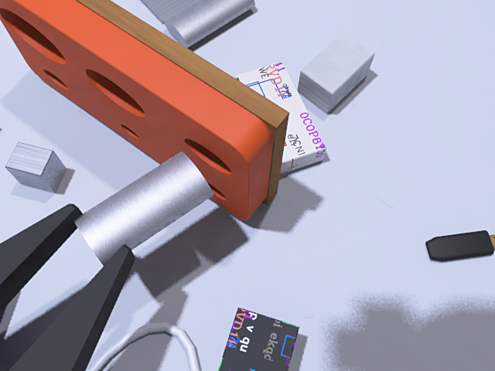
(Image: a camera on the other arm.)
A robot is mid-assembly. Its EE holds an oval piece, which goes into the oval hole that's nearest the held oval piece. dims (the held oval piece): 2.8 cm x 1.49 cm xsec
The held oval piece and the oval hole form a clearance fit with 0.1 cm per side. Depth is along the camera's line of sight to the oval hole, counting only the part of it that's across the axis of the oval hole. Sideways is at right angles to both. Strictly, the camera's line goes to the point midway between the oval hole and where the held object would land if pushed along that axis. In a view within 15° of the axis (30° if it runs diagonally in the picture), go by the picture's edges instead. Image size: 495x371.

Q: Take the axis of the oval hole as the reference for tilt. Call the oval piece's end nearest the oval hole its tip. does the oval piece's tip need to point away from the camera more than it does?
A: yes

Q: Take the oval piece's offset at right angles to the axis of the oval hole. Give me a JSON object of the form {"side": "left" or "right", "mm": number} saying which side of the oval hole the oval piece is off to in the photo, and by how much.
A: {"side": "right", "mm": 1}

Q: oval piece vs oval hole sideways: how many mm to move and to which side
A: 1 mm, left

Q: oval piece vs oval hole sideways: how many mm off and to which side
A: 1 mm, right

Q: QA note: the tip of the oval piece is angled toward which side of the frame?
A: Right
